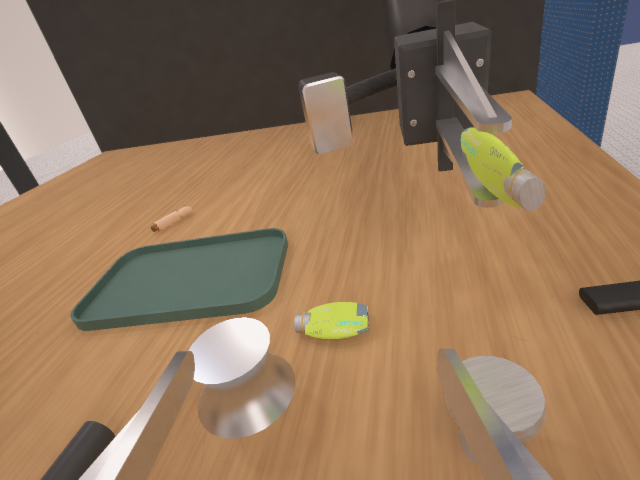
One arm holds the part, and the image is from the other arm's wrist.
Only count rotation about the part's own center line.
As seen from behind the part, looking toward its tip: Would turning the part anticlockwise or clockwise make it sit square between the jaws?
Anticlockwise
